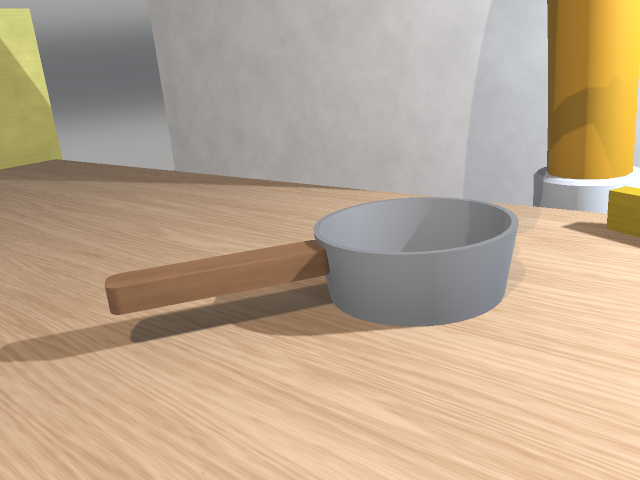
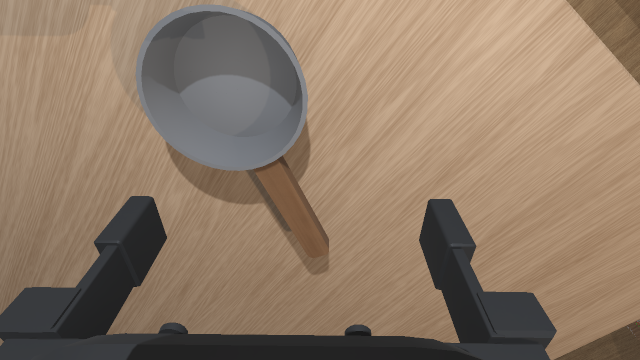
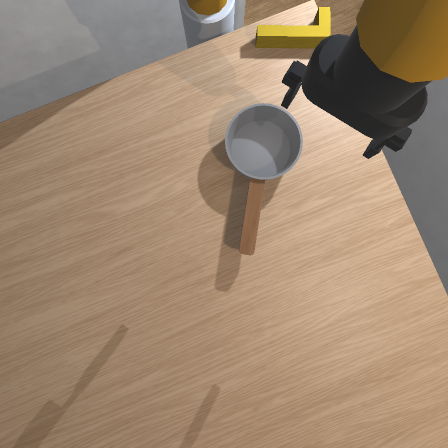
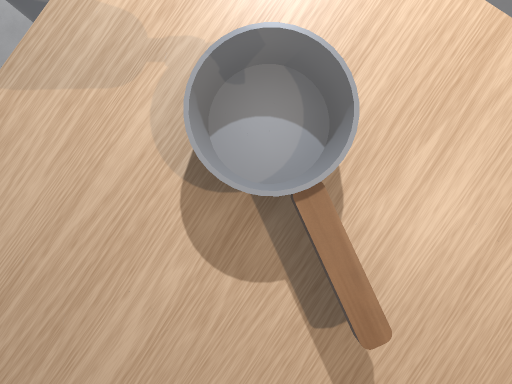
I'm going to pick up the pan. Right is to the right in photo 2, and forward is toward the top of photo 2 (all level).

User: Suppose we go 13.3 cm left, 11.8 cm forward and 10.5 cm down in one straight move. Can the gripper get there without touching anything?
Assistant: Yes
